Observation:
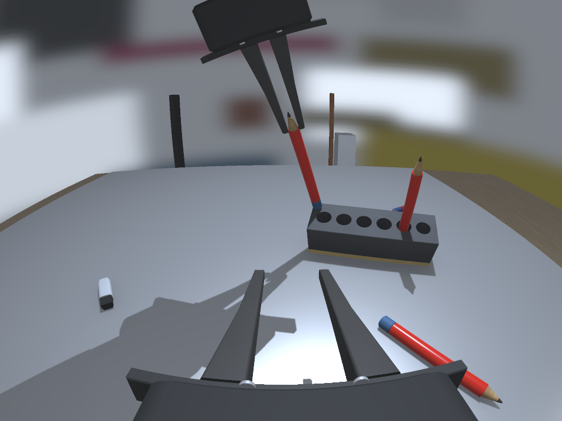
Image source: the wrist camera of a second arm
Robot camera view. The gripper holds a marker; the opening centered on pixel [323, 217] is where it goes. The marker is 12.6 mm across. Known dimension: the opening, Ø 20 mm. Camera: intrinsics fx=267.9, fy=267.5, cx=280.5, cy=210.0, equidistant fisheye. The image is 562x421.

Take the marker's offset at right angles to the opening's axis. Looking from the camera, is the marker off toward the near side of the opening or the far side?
Far side
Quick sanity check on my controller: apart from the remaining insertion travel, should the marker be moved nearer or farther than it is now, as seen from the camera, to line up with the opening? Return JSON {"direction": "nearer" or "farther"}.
{"direction": "nearer"}
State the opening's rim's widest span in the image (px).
15
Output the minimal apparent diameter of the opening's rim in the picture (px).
11
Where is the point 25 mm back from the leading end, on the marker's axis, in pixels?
[313, 193]
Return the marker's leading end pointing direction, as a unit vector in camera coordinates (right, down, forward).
[0.30, 0.68, 0.67]
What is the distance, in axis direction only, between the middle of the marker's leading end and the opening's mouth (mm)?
2
